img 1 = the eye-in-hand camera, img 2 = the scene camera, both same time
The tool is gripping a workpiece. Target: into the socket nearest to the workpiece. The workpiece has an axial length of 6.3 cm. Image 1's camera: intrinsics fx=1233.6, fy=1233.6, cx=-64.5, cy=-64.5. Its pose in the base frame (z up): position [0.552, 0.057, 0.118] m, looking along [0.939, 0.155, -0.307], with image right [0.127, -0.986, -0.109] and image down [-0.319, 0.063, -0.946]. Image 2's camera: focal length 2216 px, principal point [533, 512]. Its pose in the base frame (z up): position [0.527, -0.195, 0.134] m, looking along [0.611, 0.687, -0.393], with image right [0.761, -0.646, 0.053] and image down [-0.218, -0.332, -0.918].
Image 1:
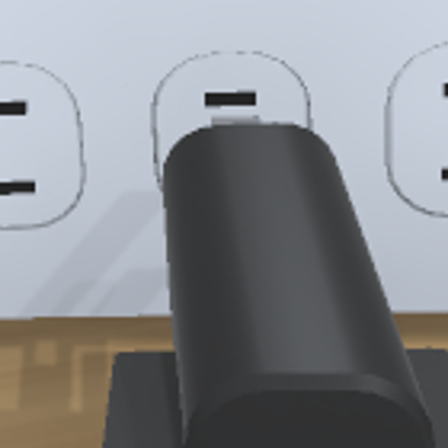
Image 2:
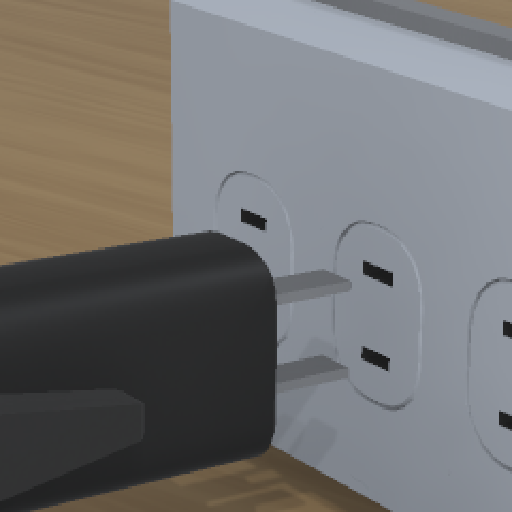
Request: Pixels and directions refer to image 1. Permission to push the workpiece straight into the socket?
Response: Yes. It's lined up and straight, so push it straight in.
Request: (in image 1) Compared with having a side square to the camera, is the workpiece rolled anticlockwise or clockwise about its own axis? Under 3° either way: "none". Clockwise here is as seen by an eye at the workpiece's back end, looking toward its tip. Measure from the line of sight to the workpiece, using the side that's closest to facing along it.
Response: Clockwise
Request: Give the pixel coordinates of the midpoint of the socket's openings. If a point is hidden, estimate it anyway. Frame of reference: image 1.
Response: [231, 140]
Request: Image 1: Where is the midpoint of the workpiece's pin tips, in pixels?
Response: [236, 163]
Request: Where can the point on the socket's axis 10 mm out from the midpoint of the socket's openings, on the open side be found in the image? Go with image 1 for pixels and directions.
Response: [239, 176]
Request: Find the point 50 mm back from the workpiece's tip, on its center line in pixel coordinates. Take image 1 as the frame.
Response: [289, 420]
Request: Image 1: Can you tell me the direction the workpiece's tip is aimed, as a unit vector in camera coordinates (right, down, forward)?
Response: [0.13, -0.32, 0.94]
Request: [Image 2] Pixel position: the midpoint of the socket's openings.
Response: [376, 316]
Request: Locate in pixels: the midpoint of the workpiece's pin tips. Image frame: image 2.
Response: [338, 323]
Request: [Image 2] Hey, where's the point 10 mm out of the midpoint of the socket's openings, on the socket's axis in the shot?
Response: [318, 328]
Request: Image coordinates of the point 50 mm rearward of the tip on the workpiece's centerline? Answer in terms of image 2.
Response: [16, 388]
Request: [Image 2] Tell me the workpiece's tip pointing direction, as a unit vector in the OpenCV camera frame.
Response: [0.76, -0.22, 0.61]
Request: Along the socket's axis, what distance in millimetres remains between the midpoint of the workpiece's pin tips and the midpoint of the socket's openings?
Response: 6.7 mm
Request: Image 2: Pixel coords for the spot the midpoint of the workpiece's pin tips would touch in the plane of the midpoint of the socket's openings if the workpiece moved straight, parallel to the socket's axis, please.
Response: [376, 315]
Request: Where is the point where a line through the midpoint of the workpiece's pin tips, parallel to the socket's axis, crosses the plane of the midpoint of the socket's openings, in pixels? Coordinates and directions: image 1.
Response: [231, 139]
